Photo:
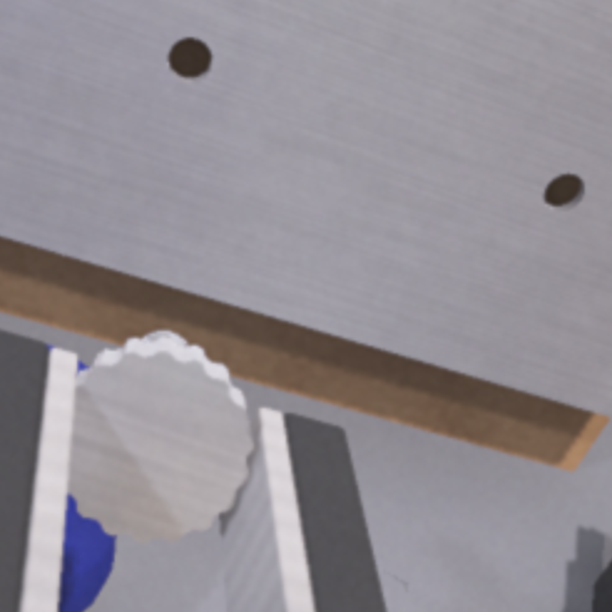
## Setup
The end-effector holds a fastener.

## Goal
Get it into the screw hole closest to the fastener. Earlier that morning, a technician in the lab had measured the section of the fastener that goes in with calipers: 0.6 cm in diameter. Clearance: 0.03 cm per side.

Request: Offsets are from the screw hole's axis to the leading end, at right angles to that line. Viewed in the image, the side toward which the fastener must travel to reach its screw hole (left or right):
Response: Right

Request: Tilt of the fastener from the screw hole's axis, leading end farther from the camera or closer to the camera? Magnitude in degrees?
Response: Farther, 21.5 deg

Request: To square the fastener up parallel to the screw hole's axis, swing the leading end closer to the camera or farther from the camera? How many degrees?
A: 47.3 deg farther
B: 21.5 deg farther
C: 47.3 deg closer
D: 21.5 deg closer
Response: D

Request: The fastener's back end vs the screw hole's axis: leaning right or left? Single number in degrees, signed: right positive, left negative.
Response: -0.7

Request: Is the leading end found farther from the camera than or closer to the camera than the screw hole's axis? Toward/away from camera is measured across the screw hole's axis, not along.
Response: Farther
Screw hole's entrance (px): (190, 60)
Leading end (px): (163, 360)
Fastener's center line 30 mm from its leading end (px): (153, 442)
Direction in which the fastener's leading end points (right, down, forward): [-0.04, -0.29, 0.96]
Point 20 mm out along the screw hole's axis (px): (195, 111)
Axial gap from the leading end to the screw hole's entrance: 73 mm
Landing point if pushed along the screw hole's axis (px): (156, 91)
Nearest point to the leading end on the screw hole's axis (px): (215, 319)
